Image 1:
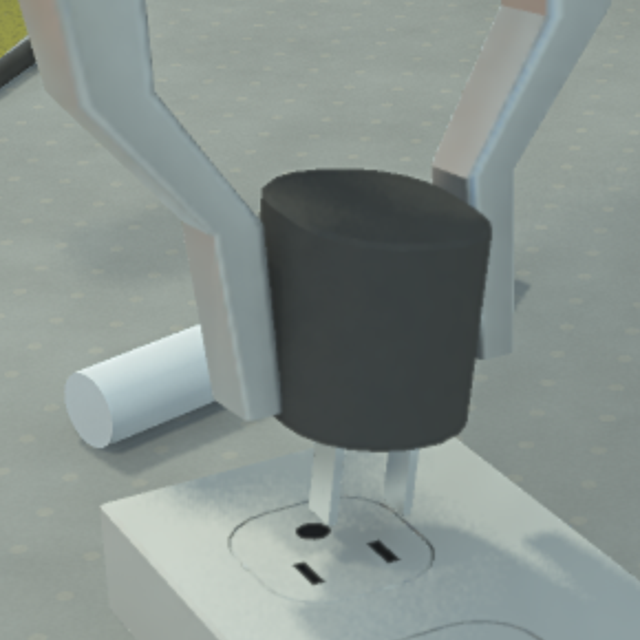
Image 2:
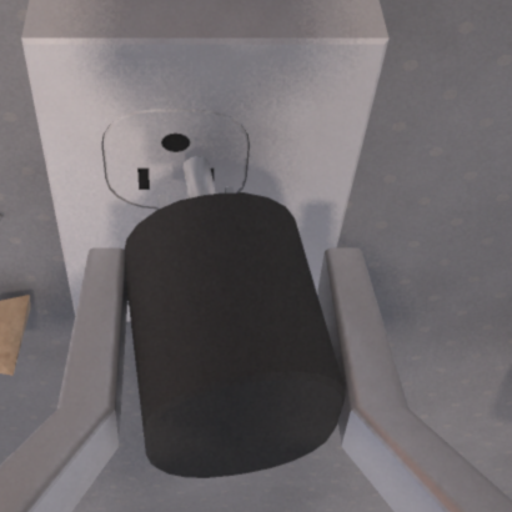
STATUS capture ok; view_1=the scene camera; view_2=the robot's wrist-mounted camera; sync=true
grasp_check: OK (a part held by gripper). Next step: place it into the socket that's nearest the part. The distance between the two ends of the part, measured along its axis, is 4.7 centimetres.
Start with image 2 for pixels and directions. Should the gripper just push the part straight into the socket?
No. Swing the part's rear end 8° to the left, pivoting on its leading end. Move the part 3.6 mm to the left and 2.1 mm further from the camera. Then slide it straight in.

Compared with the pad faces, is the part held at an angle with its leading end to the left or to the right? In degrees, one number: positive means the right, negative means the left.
-8
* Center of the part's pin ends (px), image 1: (344, 498)
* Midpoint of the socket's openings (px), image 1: (330, 547)
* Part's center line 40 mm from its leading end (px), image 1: (371, 248)
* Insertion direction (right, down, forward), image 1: [0.04, 0.87, 0.49]
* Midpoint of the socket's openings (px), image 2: (175, 162)
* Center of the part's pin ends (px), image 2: (195, 182)
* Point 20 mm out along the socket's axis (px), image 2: (175, 251)
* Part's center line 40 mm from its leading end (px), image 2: (236, 389)
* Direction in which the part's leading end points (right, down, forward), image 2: [-0.15, -0.72, 0.67]
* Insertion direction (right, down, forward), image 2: [0.00, -0.73, 0.68]
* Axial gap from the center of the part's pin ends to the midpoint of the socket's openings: 6.5 mm
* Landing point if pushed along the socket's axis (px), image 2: (194, 155)
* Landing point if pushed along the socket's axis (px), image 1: (345, 535)

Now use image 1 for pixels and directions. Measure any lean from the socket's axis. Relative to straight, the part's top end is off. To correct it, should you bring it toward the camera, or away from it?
toward
